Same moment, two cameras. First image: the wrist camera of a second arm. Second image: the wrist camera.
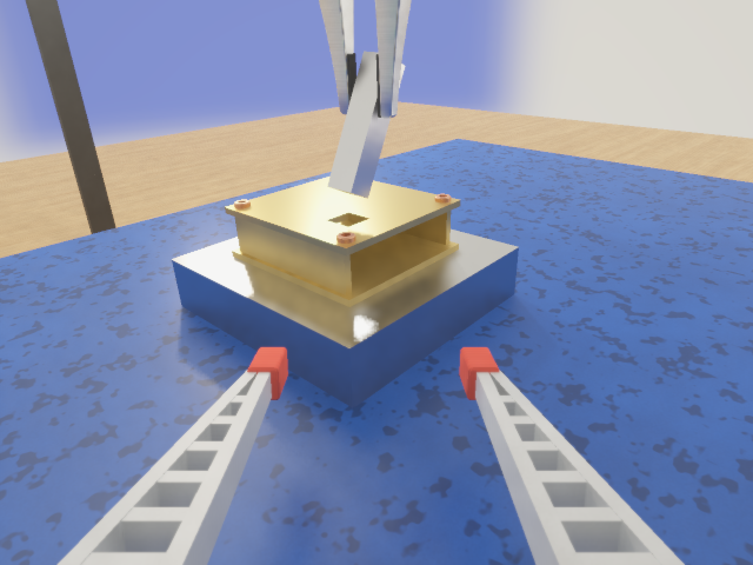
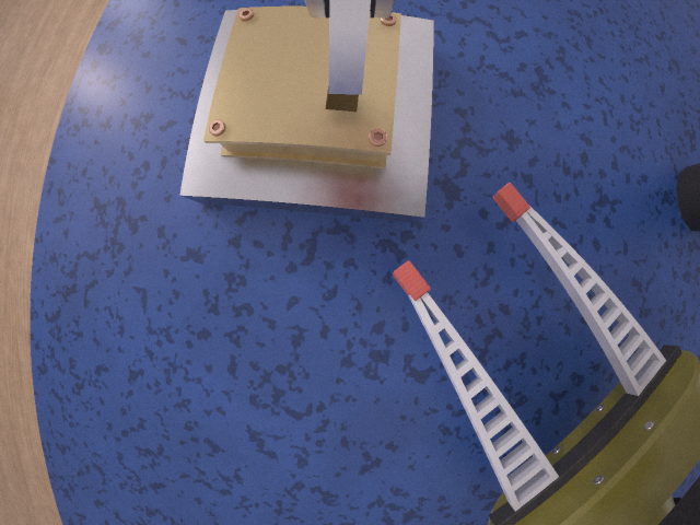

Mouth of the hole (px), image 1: [348, 219]
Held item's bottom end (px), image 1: [347, 192]
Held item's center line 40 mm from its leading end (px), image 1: [376, 89]
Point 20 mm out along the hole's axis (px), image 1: [345, 169]
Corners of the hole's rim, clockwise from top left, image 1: [326, 220], [348, 212], [370, 218], [348, 227]
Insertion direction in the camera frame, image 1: [0.03, 0.90, 0.44]
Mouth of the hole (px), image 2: [342, 96]
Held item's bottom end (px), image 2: [345, 85]
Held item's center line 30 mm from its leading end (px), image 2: [349, 11]
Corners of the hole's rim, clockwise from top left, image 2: [328, 82], [359, 85], [356, 112], [325, 109]
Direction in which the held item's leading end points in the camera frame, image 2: [-0.05, 0.44, 0.90]
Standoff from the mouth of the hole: 11.3 mm
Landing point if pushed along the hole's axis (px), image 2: [345, 98]
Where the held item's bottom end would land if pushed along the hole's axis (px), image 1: [349, 220]
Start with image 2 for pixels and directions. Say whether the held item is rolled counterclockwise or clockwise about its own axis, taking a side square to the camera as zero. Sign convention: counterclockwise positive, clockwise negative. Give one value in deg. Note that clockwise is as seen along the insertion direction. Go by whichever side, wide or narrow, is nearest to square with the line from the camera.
1.7
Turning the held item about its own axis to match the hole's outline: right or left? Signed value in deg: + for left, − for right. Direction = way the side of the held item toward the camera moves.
6.0
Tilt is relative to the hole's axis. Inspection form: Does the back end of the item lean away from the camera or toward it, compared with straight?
The back end leans 26.0° away from the camera.
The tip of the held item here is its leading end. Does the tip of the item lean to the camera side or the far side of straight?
It leans to the camera side, by 26.0°.
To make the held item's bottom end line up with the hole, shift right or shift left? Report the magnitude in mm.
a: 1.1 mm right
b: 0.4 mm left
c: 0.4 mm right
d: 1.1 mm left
d
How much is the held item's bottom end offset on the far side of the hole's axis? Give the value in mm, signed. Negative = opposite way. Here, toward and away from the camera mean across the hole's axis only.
-0.8
